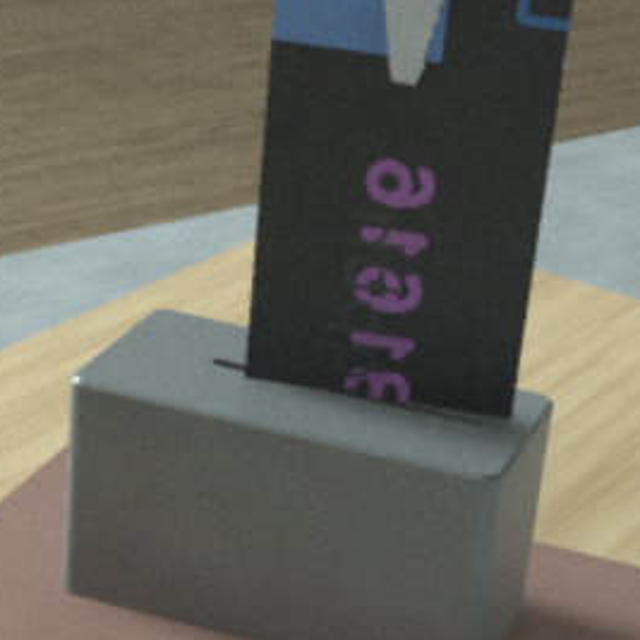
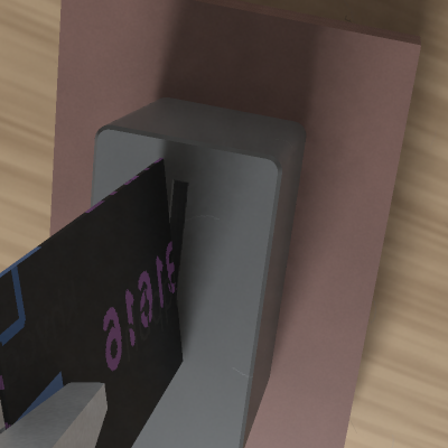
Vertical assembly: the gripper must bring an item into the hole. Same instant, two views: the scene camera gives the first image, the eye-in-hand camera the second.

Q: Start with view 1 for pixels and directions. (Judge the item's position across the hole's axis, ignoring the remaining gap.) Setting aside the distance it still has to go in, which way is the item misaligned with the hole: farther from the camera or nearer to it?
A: Nearer
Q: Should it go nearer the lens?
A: No
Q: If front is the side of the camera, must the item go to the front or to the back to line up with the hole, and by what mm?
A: To the back, 1.9 mm.
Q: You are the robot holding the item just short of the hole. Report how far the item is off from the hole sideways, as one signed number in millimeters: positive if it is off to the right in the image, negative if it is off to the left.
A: +6.5 mm
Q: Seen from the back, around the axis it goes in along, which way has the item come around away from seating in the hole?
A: Counterclockwise
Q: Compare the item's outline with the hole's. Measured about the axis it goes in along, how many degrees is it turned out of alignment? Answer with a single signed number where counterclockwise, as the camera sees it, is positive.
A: +11 degrees
